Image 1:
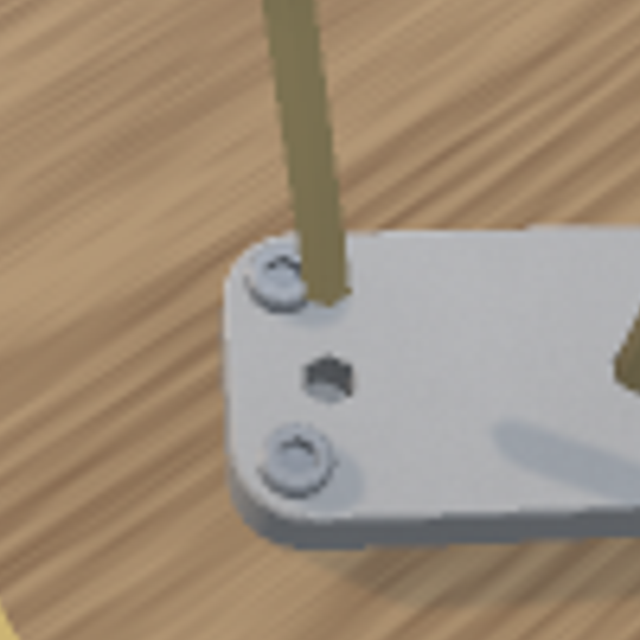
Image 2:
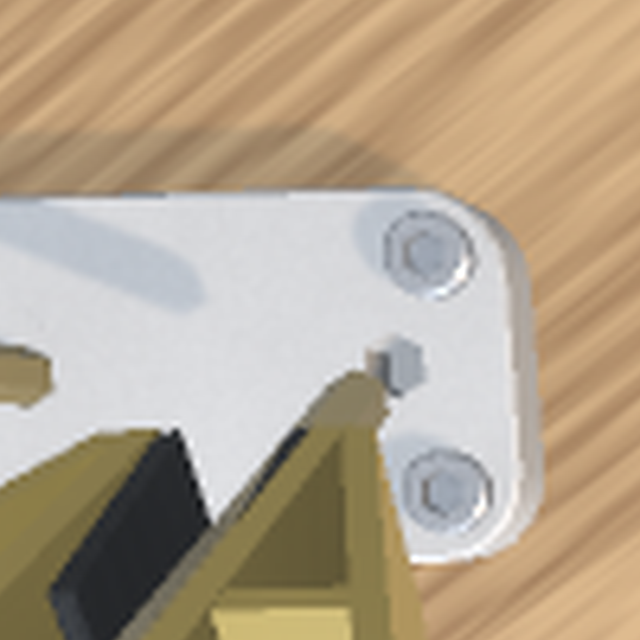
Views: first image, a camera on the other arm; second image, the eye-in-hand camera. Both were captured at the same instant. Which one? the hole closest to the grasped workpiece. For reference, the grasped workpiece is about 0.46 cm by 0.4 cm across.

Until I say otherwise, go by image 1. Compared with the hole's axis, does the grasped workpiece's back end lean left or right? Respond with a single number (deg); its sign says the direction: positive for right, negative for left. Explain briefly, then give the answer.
Leading end at (327, 290)
20 mm back along its center line: (304, 116)
If it were straight, that would be at (355, 165)
The difference has a component of 61.0 px left
At about 12.67 px/mm, that's 61.0 / 12.67 = 4.8 mm
Its back end leans asin(4.8 / 20) = 14° that way, so its leading end points right
Answer: -14
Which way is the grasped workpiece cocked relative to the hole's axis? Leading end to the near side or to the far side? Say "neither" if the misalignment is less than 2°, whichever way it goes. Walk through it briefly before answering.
Leading end at (327, 290)
20 mm back along its center line: (304, 116)
If it were straight, that would be at (355, 165)
The difference has a component of 44.9 px to the far side
At about 10.57 px/mm, that's 44.9 / 10.57 = 4.2 mm
Its back end leans asin(4.2 / 20) = 12° that way, so its leading end points to the near side
Answer: near side
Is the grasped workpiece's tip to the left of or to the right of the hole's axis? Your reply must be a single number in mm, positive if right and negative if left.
-2.0
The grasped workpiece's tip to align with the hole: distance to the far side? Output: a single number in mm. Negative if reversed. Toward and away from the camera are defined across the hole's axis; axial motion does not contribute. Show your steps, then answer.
Image 1: leading end at (327, 290), hole at (329, 379)
Image 2: leading end at (359, 398), hole at (394, 365)
Let g be the gap along the axis, d the offset away from image 1's camera, and s the offset to the right in image 1
s ≈ -2.0 mm
In image 1 it looks 7.5 mm out along the axis: 0.46 g + 0.89 d + 0.01 s = 7.5
In image 2 it looks 2.9 mm across the axis (down is positive): 1.0 d - 0.07 s = 2.9
Solving: g = 11.0 mm, d = 2.8 mm
Answer: -2.8
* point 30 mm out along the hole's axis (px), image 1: (371, 208)
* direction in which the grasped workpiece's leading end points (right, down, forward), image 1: [0.19, 0.75, 0.63]
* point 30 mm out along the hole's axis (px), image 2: (226, 334)
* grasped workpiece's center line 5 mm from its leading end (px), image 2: (347, 413)
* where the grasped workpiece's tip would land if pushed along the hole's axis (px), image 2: (412, 405)
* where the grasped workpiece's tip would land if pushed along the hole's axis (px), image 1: (314, 348)
